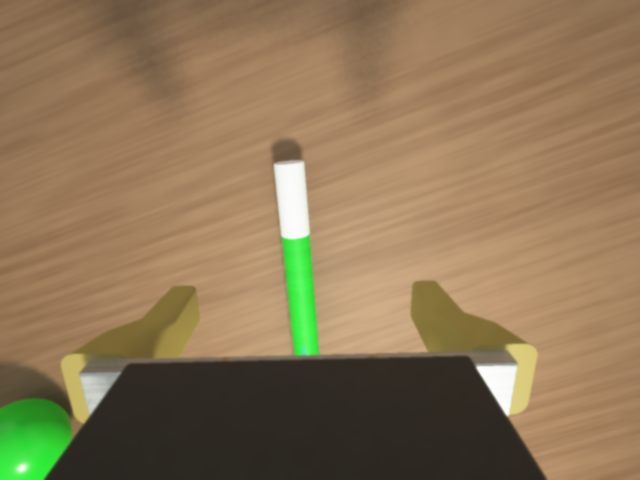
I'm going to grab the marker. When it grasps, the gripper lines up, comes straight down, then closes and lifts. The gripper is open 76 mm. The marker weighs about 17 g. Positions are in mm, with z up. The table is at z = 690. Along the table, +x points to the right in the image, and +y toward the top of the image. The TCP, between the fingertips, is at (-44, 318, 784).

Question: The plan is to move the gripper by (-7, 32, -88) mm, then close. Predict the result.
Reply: It's held firmly, and lifts cleanly.
